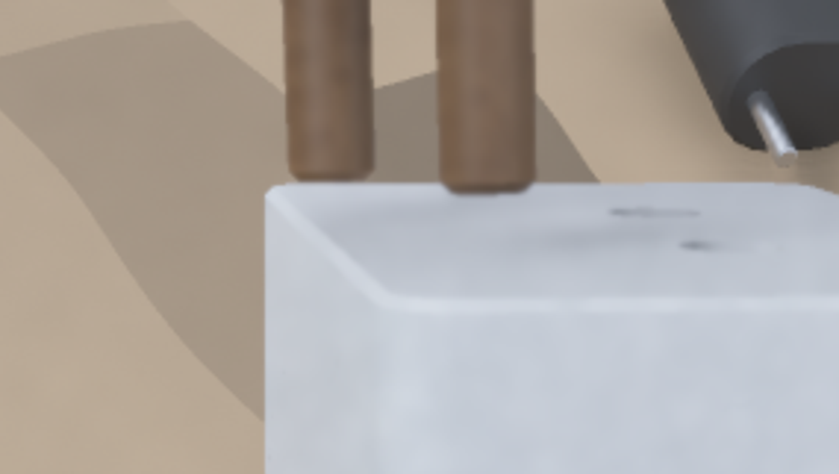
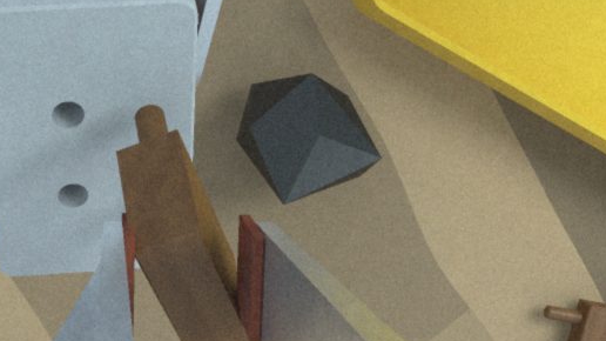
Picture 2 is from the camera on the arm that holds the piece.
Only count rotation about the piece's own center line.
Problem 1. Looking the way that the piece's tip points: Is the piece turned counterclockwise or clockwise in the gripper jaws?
counterclockwise
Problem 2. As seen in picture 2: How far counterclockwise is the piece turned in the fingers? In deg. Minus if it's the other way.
22
